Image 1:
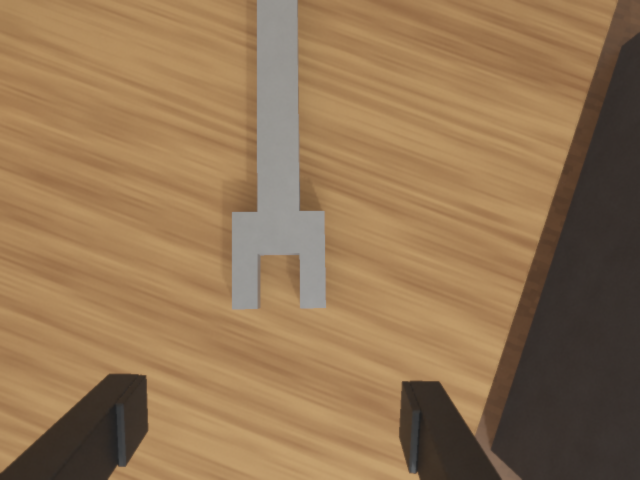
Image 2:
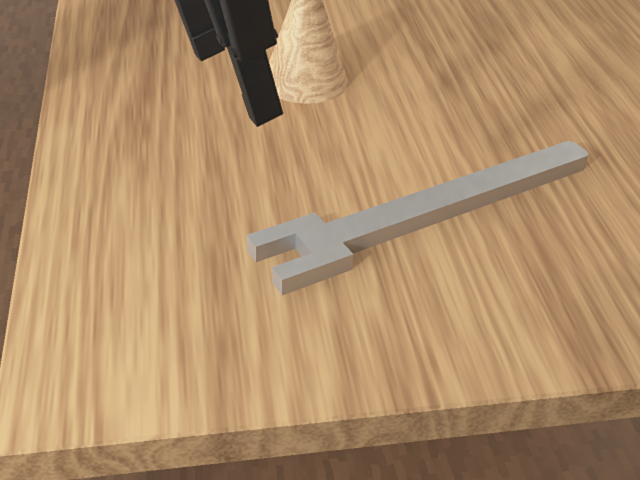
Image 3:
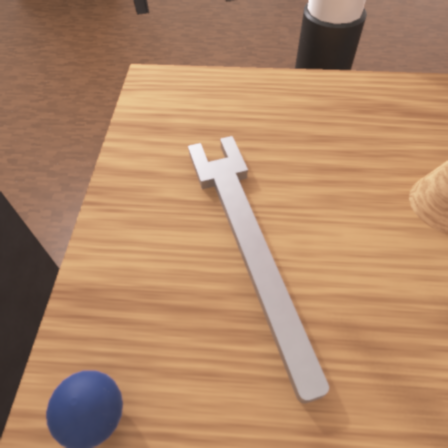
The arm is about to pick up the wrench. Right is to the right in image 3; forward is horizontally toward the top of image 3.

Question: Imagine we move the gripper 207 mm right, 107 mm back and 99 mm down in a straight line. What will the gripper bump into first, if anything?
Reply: The wooden cone
